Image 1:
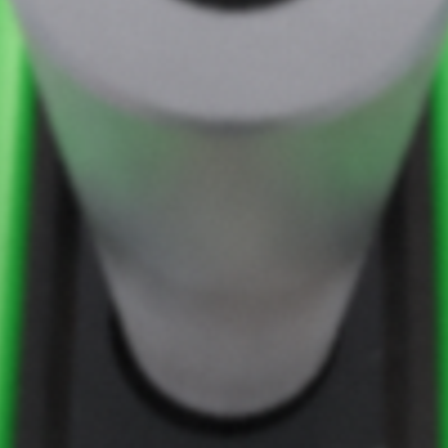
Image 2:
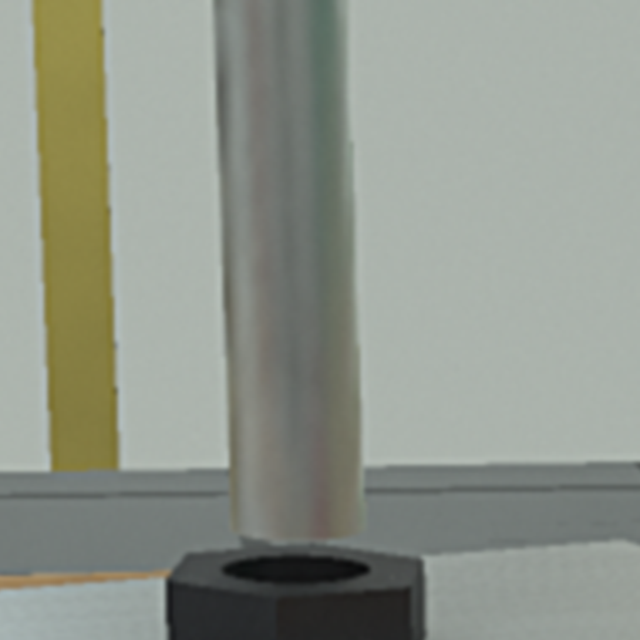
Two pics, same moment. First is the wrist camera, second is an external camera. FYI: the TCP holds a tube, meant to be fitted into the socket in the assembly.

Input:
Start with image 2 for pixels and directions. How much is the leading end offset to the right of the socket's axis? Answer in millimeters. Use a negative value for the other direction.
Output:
0.3

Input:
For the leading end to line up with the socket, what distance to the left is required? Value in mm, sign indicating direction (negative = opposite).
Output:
0.3
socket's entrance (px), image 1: (225, 320)
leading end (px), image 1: (231, 308)
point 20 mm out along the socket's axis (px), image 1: (225, 275)
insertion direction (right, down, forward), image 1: [-0.02, 0.17, 0.99]
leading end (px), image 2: (298, 528)
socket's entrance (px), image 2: (295, 569)
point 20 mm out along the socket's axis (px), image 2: (286, 310)
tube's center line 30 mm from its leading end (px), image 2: (284, 138)
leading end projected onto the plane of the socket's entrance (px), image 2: (299, 568)
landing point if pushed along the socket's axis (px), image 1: (230, 314)

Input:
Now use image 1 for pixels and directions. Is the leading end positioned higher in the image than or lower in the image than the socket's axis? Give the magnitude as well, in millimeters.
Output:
higher, 0.3 mm
